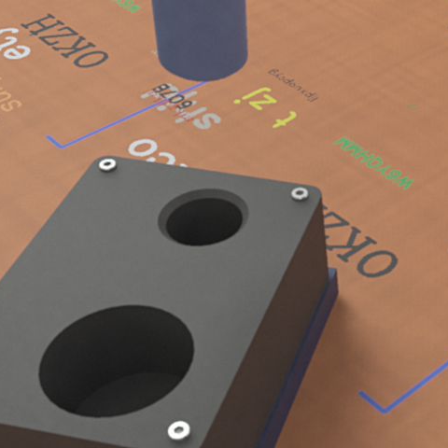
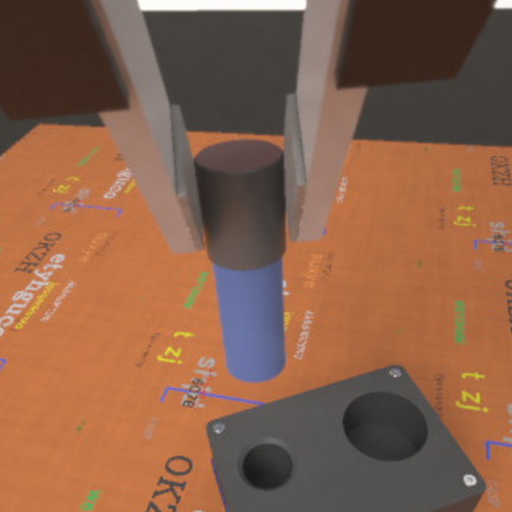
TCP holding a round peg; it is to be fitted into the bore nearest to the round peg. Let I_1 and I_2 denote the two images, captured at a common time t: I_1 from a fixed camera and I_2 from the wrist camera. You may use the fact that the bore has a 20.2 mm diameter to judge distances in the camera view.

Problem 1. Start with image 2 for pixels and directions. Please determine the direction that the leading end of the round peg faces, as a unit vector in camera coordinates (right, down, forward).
[0.06, 0.76, 0.64]

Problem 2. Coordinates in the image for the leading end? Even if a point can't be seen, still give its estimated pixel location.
(256, 364)

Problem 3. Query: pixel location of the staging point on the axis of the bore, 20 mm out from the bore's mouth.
(264, 435)

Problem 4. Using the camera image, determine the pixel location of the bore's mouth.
(267, 462)

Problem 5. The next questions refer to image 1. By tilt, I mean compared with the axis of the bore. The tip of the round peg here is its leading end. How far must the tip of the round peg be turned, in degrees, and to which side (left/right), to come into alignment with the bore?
4.2 degrees, right

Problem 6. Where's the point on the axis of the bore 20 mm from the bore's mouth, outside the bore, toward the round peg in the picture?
(191, 155)

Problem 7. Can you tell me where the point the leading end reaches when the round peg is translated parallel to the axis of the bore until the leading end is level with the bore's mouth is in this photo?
(232, 225)

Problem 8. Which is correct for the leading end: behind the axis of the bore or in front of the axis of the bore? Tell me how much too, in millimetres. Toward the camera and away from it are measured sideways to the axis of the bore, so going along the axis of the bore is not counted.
5 mm in front

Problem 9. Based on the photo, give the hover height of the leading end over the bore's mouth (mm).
50

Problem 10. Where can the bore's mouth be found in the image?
(203, 216)

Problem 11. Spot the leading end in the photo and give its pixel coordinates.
(203, 58)

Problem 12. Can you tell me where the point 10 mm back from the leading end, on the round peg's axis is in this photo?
(200, 20)

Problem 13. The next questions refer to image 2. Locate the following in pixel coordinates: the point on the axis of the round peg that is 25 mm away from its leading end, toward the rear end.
(251, 303)

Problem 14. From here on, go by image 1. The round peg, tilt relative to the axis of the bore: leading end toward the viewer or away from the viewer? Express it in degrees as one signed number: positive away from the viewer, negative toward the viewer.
+4.8

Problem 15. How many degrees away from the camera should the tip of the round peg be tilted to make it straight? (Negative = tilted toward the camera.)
-4.8°

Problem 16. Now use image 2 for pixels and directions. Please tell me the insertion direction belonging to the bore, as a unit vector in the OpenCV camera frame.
[0.07, 0.69, 0.72]

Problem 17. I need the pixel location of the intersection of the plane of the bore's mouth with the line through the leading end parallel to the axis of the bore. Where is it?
(264, 444)

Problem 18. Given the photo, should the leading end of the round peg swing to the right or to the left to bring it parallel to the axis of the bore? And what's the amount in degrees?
0.7° right
